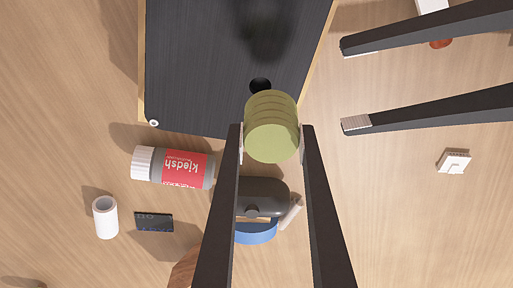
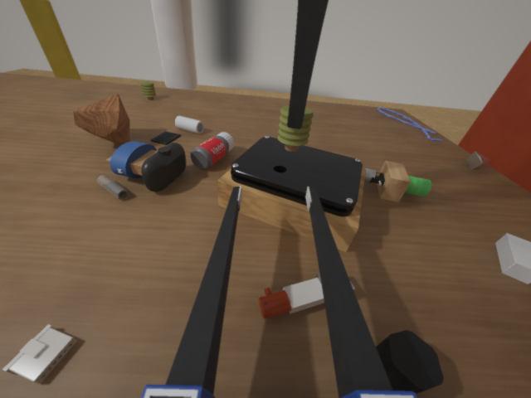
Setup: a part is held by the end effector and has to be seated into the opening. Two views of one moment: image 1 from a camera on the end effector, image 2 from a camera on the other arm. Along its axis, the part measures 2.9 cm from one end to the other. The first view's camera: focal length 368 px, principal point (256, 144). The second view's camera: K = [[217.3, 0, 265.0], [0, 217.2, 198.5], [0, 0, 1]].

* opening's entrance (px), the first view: (260, 86)
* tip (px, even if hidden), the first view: (270, 101)
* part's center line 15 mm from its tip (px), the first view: (270, 122)
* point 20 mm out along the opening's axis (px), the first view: (260, 110)
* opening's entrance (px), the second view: (280, 169)
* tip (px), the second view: (291, 148)
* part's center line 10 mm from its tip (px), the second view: (293, 136)
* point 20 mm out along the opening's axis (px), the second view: (283, 147)
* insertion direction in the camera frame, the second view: [-0.08, 0.77, 0.63]
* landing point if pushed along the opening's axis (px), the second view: (287, 173)
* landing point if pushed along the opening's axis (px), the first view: (269, 75)
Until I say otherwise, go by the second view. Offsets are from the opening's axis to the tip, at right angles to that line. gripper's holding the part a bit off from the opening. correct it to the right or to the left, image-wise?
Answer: to the left
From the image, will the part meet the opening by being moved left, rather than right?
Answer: Yes
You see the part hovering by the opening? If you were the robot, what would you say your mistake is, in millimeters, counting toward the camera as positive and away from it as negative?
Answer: +5 mm
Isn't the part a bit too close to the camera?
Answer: Yes
